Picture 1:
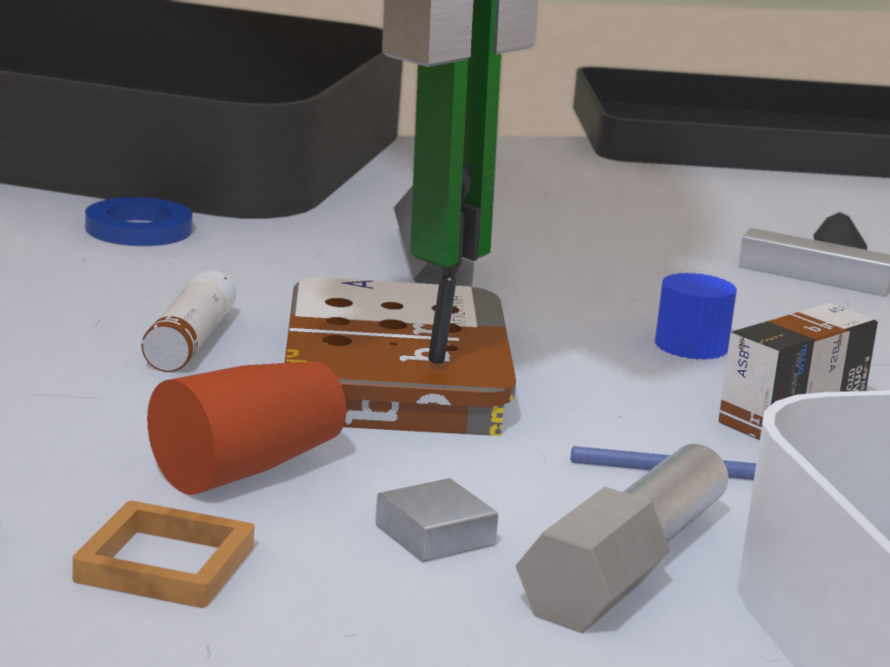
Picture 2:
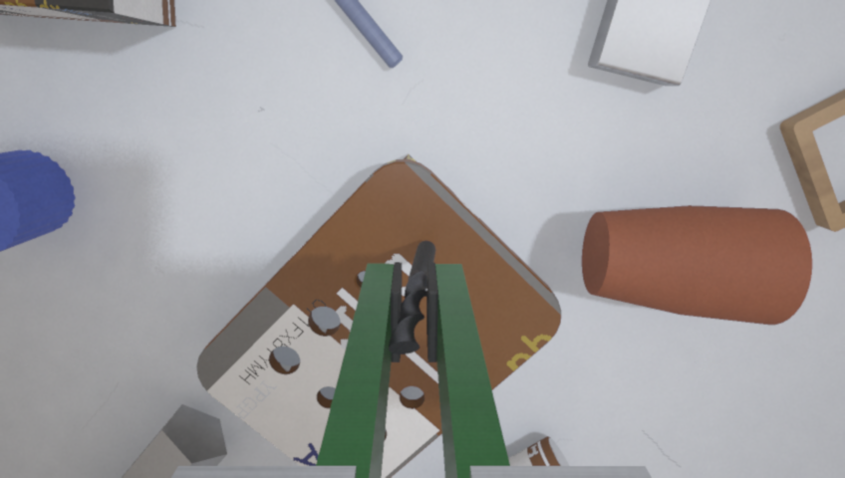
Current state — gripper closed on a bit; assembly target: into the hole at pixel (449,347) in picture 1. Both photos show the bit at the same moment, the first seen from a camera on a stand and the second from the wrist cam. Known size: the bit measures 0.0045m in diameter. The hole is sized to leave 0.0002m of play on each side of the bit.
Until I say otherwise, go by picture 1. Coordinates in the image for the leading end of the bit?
[436, 361]
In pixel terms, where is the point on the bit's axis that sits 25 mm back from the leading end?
[449, 273]
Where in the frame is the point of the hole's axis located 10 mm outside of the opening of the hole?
[452, 313]
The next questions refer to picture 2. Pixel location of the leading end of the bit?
[426, 249]
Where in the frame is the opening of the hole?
[365, 280]
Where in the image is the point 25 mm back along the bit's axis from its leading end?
[418, 282]
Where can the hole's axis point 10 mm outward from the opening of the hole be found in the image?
[360, 296]
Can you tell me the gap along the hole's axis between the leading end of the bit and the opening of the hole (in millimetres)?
2.2
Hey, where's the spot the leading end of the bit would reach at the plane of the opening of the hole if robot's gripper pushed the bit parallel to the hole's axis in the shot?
[426, 246]
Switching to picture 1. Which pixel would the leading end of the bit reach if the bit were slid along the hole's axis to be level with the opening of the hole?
[435, 369]
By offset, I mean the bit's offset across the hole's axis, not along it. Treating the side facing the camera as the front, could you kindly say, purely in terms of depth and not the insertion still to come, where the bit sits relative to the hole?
In front of it
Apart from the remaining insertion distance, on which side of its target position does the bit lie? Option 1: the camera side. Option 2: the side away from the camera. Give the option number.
1
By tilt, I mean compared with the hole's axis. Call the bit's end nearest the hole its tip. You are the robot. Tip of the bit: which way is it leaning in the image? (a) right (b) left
b
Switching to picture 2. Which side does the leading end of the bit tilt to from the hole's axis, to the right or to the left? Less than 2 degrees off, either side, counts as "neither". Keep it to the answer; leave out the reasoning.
Right
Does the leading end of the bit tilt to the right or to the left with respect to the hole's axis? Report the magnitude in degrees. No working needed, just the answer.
3 degrees right
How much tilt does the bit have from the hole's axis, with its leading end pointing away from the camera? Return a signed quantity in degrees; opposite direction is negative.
1
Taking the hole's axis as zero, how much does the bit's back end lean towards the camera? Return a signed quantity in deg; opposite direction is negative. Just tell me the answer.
1
